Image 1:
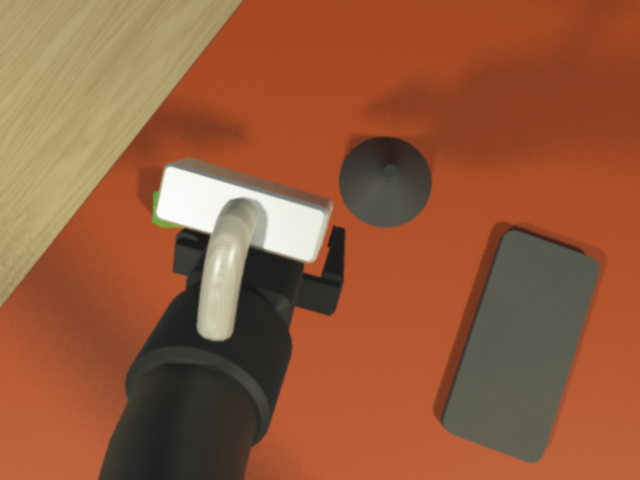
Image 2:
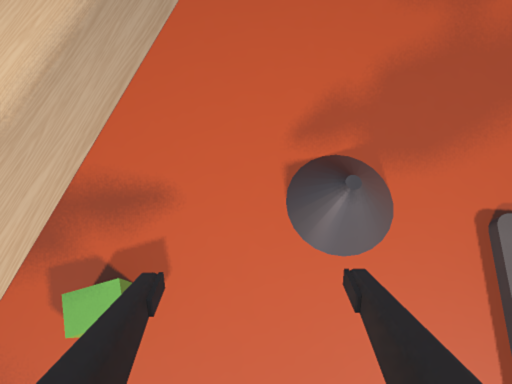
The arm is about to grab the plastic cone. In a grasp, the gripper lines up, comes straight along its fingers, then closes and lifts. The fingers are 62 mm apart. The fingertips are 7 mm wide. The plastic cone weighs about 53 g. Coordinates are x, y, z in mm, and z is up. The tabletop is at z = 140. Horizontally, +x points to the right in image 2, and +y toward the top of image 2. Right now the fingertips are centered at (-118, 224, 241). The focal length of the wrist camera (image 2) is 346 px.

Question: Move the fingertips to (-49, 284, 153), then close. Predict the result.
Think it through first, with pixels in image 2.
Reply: Open fingertips: (312, 201) and (408, 200)
Their height above the table: 13 mm
Way in: a finger hits the plastic cone at (313, 209).
Answer: A finger hits the plastic cone on the way in.

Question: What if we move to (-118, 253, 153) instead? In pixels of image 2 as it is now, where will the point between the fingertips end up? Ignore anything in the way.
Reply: (254, 248)

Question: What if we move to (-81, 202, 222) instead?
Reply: (352, 343)

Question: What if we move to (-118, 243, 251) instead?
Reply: (254, 216)
